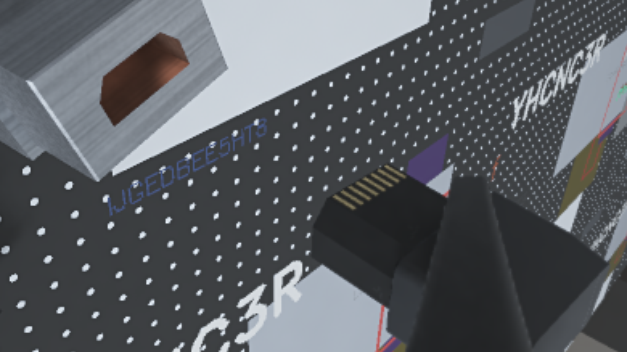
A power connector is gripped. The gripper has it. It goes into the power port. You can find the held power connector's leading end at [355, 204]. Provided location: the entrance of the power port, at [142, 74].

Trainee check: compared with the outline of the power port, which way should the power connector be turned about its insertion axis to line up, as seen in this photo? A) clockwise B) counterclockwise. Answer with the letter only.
B
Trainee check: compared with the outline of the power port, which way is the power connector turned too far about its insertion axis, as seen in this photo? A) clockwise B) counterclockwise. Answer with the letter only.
A
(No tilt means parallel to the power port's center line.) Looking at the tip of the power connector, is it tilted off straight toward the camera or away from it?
Away
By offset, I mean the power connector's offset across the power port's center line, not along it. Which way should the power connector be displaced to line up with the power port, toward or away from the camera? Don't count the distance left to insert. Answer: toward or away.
away
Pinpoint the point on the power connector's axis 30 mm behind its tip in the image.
[544, 321]
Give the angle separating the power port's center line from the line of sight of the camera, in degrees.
45°
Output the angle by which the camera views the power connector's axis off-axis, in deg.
60°
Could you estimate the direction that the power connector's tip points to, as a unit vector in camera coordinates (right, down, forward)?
[-0.80, -0.47, 0.37]
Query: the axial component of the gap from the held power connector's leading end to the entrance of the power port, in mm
45.4 mm
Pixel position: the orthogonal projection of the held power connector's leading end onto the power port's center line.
[373, 195]
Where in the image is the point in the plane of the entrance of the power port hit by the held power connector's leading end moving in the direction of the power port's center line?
[119, 78]
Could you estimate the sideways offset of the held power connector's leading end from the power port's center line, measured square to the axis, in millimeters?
4.2 mm
